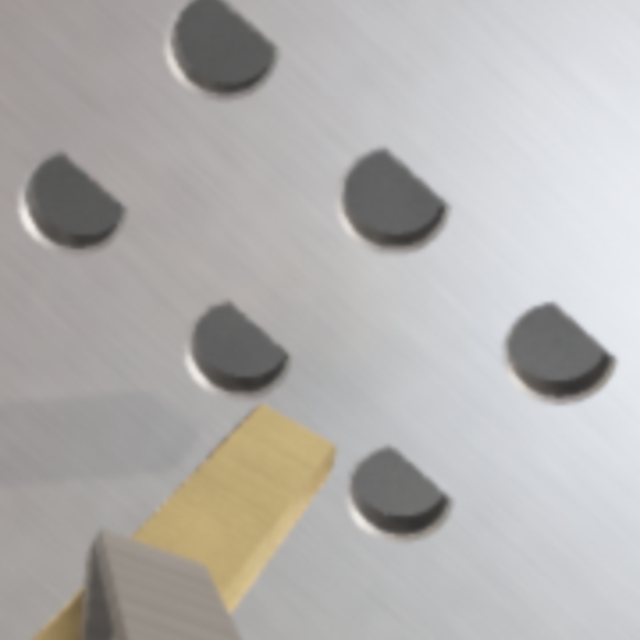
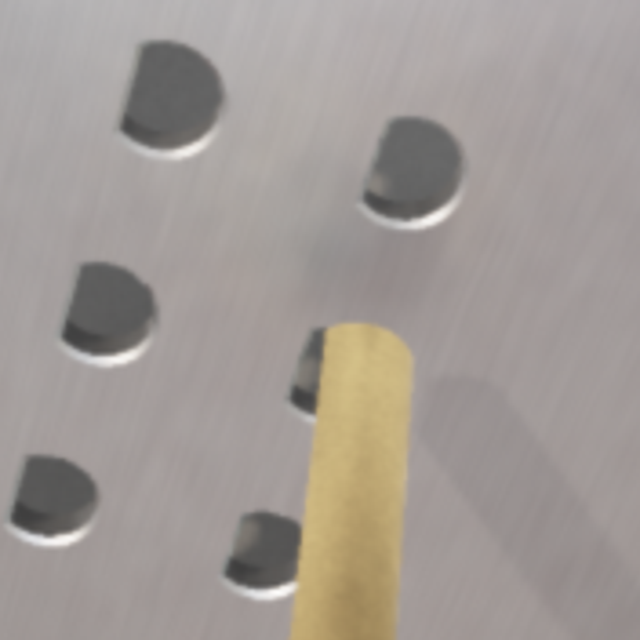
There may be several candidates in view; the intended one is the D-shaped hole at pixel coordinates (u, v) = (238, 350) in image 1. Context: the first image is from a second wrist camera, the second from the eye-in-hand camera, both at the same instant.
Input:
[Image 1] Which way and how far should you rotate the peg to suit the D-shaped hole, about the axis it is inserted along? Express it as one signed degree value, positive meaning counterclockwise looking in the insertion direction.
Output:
-19°
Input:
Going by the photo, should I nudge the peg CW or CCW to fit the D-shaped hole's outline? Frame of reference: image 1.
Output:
Nudge it 19° CW.
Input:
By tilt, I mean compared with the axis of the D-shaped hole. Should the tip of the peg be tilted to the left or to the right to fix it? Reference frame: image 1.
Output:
The tip should be tilted to the left.
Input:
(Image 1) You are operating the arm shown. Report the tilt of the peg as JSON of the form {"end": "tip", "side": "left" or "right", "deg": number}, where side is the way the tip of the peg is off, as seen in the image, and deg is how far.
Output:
{"end": "tip", "side": "right", "deg": 11}
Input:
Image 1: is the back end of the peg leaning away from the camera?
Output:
no
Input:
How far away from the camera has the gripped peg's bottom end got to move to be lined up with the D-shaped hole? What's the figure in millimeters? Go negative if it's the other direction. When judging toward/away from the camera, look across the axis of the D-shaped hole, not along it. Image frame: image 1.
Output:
-5
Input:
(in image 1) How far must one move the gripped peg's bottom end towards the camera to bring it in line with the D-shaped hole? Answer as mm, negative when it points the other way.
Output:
5
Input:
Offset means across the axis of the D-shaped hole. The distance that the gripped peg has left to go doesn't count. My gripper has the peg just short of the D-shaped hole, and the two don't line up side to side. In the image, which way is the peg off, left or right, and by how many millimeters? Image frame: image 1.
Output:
Right, 8 mm
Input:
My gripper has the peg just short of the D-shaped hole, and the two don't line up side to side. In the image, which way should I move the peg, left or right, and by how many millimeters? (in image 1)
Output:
Left, 8 mm
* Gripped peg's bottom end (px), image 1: (285, 447)
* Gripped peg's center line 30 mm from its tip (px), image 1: (212, 535)
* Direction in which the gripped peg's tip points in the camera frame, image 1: [0.32, -0.15, 0.94]
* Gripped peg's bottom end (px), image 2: (358, 363)
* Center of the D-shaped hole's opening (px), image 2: (329, 377)
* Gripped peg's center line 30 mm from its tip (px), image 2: (337, 579)
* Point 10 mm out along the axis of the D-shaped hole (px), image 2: (329, 424)
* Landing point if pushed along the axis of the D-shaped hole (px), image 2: (357, 308)
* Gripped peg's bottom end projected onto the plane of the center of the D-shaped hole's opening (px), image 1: (294, 402)
